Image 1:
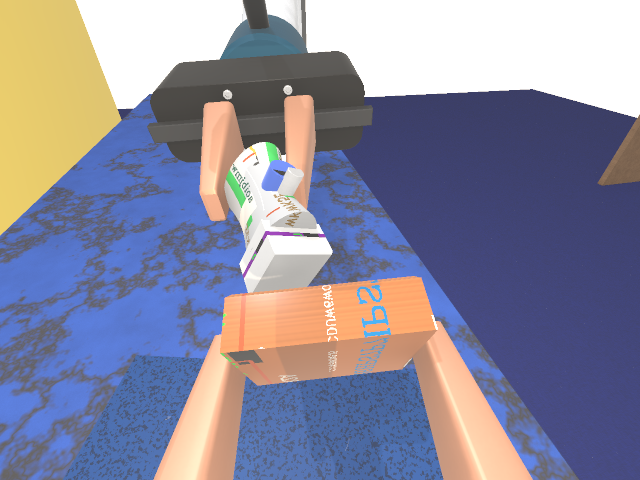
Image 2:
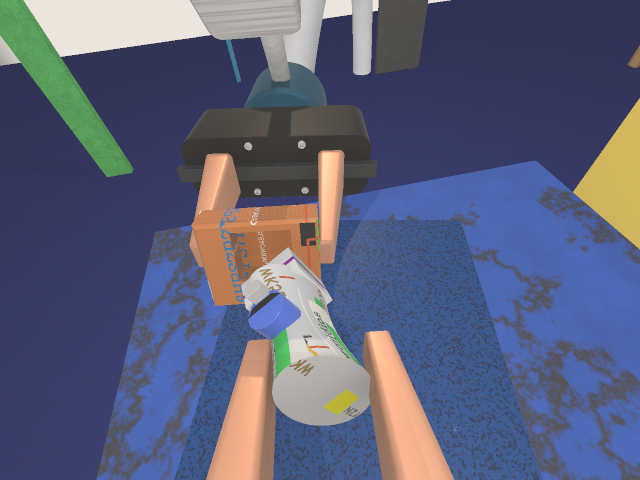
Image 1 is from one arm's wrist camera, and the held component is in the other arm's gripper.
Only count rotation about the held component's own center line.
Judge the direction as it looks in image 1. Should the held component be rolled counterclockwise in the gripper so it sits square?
yes
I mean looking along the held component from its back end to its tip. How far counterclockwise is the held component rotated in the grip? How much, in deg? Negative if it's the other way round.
32
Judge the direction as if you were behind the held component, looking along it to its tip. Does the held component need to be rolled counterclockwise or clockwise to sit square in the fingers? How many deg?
32° clockwise
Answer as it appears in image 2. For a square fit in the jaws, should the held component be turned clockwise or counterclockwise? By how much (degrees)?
32° clockwise
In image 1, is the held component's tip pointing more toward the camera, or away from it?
toward
